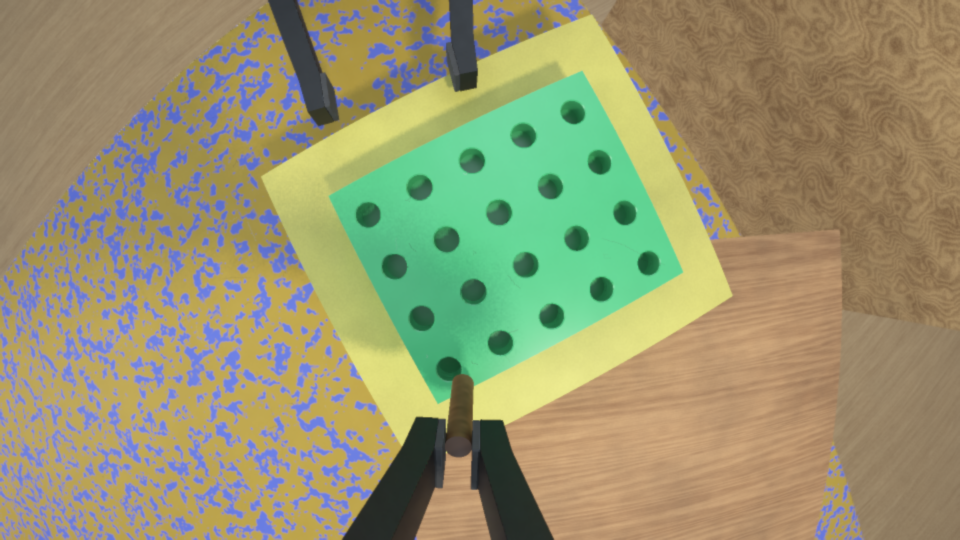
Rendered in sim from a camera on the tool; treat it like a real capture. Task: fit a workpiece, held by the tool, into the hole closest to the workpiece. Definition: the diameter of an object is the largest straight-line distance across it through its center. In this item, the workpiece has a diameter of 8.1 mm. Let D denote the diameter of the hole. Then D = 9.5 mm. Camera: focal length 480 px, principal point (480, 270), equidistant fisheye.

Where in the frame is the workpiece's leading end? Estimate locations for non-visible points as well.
(462, 383)
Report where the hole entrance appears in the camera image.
(449, 369)
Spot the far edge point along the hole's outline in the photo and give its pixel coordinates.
(448, 381)
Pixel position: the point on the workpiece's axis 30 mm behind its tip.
(459, 429)
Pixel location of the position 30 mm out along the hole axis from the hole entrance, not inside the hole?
(446, 392)
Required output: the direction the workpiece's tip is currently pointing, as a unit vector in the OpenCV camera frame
[0.00, -0.28, 0.96]
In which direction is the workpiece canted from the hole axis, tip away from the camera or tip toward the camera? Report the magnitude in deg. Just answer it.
toward, 13°
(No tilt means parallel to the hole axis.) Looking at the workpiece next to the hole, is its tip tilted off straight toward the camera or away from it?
Its tip is tilted off toward the camera.
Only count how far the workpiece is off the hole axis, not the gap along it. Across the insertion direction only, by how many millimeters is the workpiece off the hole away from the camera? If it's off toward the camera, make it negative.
+4.0 mm
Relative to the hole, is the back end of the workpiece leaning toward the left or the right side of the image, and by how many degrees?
Toward the left side, 2 degrees
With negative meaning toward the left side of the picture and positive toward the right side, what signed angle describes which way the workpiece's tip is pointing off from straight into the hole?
+2°
